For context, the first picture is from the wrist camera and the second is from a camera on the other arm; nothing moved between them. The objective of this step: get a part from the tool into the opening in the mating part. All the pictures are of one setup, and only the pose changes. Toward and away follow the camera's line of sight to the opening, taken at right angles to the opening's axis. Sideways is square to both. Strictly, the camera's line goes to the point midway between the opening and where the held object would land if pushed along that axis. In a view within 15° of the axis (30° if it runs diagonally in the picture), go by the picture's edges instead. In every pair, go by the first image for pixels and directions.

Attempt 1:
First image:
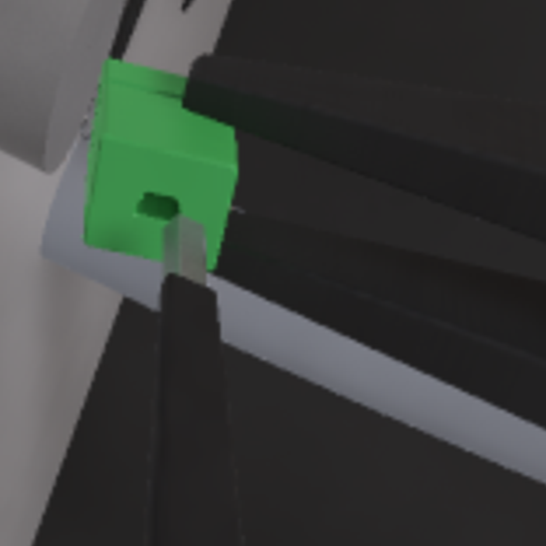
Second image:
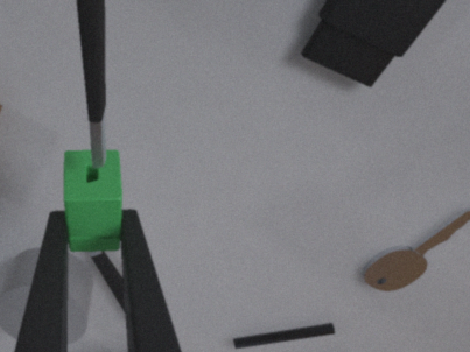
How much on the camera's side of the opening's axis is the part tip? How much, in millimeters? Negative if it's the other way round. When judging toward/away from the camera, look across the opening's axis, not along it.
+1.1

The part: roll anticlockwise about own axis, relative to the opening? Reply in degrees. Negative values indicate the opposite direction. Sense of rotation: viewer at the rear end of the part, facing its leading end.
-12

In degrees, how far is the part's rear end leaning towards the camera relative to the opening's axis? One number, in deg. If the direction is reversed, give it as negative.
-2

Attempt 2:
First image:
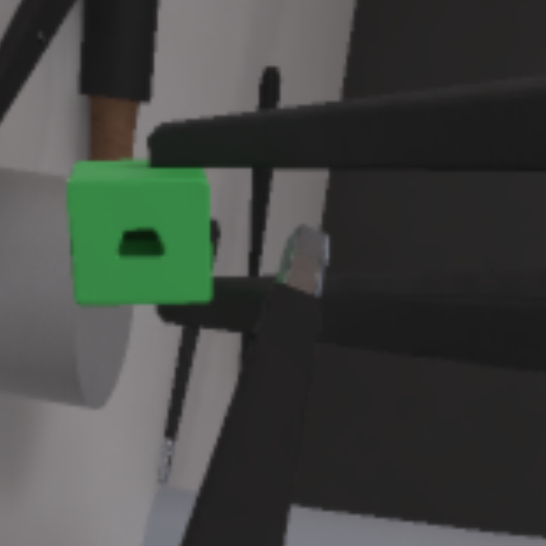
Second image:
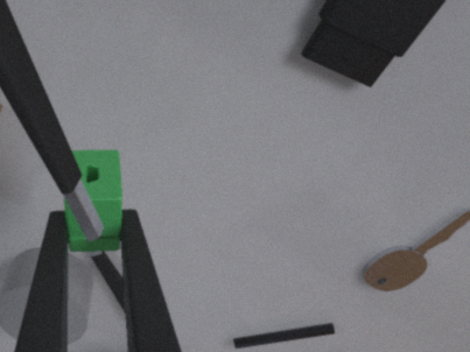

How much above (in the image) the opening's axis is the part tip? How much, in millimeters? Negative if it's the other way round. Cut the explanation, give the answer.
+0.8

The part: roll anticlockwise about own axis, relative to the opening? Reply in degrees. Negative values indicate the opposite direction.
-20

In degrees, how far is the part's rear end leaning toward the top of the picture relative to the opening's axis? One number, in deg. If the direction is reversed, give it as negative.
-20

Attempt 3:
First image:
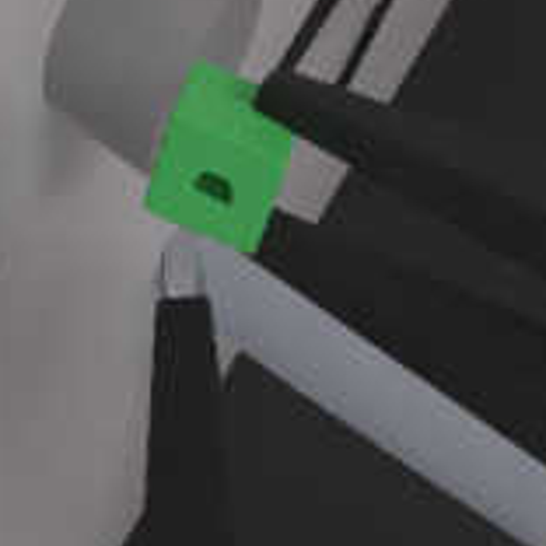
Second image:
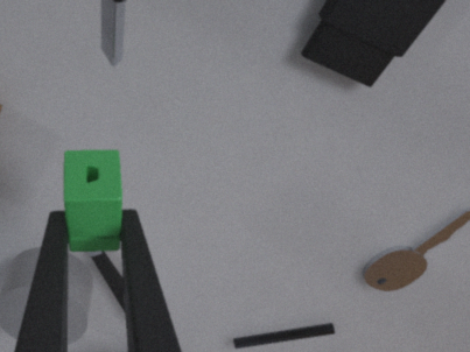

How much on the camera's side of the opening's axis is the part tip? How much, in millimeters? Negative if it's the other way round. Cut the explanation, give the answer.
+4.8

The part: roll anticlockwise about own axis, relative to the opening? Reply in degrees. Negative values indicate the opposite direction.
+24

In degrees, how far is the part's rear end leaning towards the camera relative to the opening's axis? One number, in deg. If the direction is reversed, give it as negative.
0

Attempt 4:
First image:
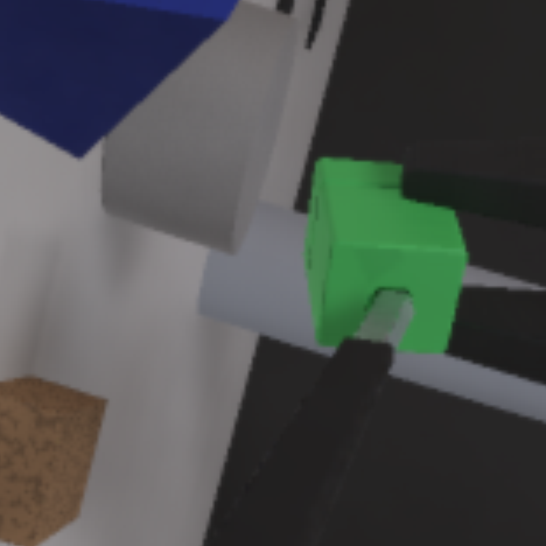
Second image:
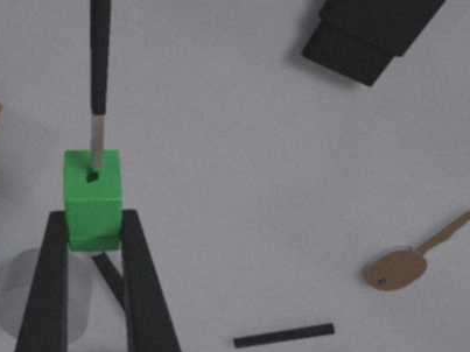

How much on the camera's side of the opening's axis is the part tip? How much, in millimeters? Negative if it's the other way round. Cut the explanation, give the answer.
+1.1

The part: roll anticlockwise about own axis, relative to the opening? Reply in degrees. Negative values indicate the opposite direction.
+5

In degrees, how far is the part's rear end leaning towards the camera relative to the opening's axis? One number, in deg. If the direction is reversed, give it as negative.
+10
